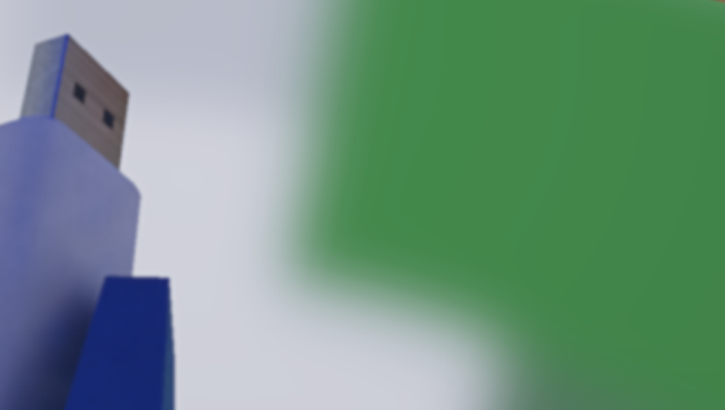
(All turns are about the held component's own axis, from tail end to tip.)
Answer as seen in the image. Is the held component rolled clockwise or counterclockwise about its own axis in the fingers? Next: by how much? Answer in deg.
counterclockwise, 26°
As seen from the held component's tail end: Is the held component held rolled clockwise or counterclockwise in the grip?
counterclockwise
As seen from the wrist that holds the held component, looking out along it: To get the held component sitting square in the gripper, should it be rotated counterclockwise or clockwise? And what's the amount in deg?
clockwise, 26°
